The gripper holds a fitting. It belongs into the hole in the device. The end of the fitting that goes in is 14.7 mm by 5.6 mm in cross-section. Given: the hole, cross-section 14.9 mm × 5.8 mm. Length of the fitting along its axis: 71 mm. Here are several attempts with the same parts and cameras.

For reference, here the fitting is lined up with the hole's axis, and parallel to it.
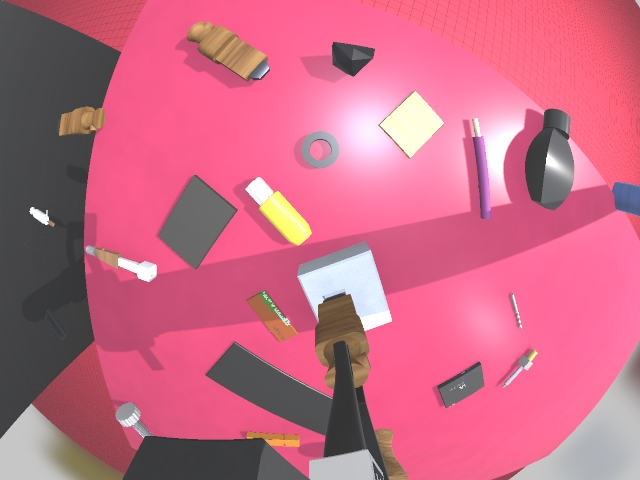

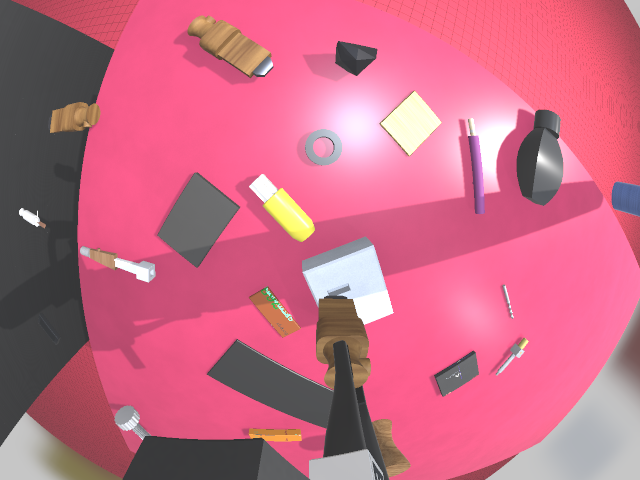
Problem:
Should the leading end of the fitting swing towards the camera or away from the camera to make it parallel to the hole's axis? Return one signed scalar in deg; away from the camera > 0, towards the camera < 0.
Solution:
-2.2
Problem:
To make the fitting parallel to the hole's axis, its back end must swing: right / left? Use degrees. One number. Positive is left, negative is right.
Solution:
-3.1
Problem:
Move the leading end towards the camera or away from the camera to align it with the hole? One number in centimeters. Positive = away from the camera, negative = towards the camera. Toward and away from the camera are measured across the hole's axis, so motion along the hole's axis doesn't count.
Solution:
-0.02
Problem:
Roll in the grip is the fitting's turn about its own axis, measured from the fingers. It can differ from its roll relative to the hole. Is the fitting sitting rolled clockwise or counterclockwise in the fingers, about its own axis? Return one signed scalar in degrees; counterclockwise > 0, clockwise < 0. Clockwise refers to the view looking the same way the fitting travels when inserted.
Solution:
-22.1
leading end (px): [334, 297]
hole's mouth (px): [338, 290]
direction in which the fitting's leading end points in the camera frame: [0.00, -0.26, 0.97]
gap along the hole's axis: 0.69 cm

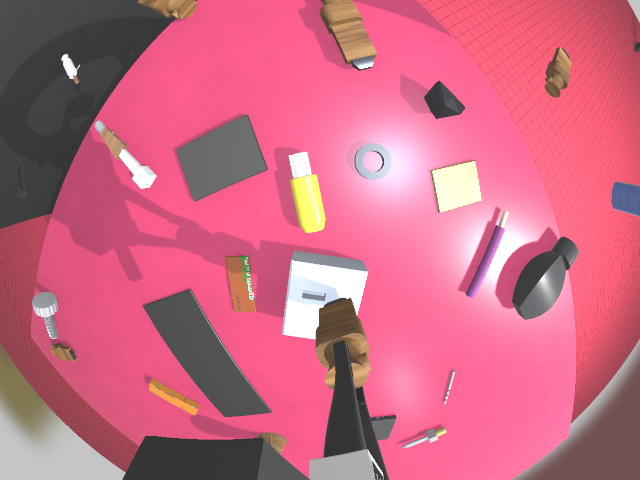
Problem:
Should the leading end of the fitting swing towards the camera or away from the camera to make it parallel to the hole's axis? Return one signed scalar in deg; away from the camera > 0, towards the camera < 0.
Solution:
-2.4
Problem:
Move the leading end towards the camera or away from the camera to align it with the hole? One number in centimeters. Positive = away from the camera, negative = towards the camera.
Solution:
-0.50
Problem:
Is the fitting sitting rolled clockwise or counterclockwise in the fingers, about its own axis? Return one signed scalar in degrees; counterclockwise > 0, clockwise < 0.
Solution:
0.0
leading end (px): [335, 302]
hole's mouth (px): [313, 295]
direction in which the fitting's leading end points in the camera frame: [0.01, -0.22, 0.98]
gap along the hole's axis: 0.10 cm

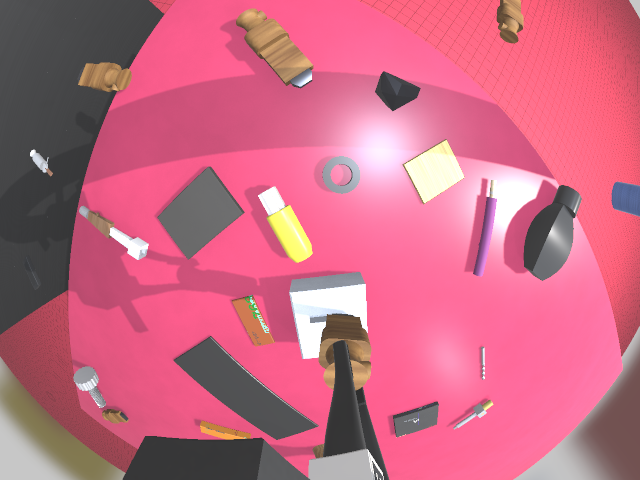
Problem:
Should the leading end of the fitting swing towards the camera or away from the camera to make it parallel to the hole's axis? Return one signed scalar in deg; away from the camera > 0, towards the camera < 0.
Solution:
-11.7
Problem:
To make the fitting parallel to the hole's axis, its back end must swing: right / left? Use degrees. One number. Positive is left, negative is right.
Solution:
-3.3
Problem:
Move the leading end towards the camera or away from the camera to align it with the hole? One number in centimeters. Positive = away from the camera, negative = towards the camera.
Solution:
0.08
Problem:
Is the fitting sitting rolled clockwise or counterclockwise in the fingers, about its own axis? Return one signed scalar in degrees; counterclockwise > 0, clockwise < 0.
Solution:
-25.4
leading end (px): [342, 316]
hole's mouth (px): [320, 318]
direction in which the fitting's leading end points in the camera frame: [0.08, -0.06, 0.99]
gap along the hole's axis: 0.09 cm

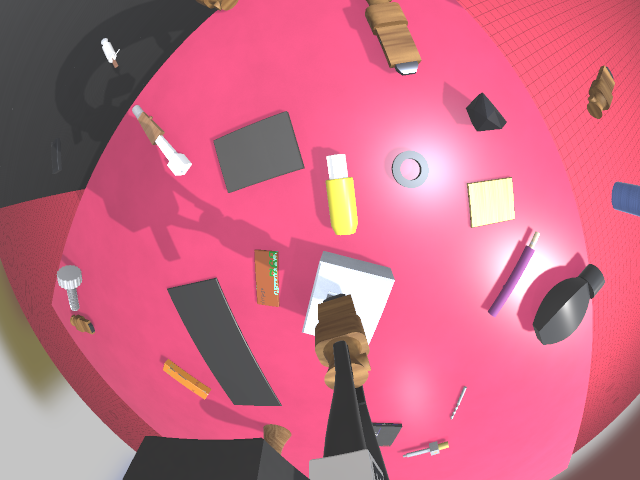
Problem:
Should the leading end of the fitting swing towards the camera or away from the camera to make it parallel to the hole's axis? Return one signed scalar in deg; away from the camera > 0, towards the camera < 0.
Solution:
-1.4
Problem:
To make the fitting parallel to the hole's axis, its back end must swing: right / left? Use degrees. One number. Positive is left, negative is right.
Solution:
8.1
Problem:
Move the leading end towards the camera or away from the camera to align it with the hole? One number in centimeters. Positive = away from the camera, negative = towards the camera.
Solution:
0.04
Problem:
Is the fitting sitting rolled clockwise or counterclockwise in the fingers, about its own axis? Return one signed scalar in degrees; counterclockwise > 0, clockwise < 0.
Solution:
-1.8
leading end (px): [334, 297]
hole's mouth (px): [338, 298]
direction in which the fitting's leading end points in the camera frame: [0.00, -0.26, 0.97]
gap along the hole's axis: 0.08 cm

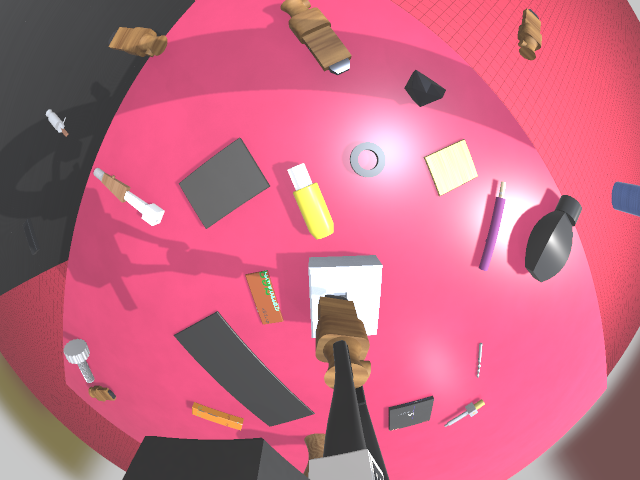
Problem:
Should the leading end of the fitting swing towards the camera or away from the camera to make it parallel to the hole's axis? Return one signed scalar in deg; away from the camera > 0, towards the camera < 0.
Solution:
-0.2
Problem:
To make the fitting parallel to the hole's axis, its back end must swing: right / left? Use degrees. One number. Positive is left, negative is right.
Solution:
-0.1
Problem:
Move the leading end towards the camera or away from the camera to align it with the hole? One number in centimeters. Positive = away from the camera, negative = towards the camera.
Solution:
0.38
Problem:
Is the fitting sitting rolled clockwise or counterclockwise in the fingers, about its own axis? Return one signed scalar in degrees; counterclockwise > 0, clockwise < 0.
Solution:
-31.6
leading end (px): [334, 297]
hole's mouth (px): [335, 296]
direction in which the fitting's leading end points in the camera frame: [0.00, -0.26, 0.97]
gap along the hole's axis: 0.81 cm
